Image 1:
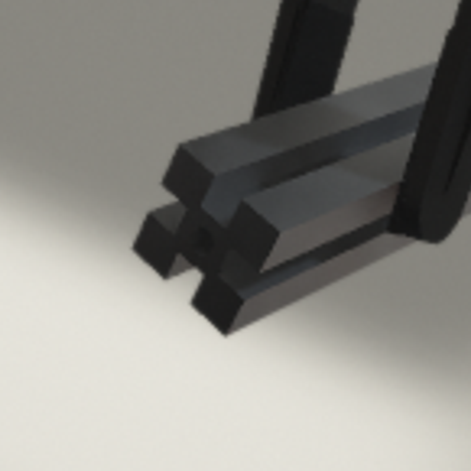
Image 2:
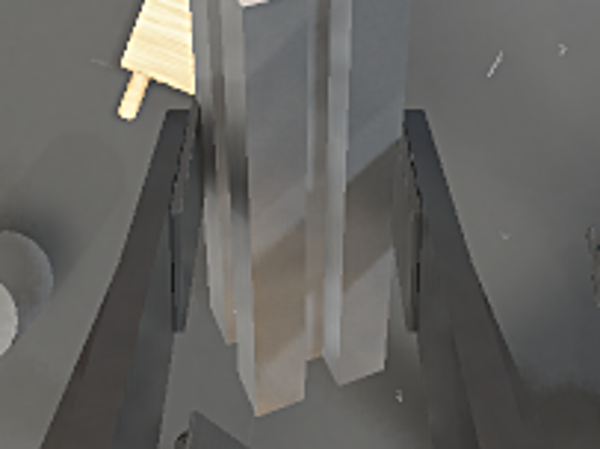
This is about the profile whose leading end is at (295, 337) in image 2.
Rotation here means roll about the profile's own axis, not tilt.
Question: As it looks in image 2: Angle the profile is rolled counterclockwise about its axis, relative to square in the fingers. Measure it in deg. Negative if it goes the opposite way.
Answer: 22
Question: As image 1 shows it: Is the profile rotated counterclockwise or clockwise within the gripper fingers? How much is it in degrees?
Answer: clockwise, 22 degrees
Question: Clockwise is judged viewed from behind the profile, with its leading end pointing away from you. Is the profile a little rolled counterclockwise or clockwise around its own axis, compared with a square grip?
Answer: counterclockwise
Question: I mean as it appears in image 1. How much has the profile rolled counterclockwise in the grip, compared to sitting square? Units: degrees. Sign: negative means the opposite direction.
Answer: -22
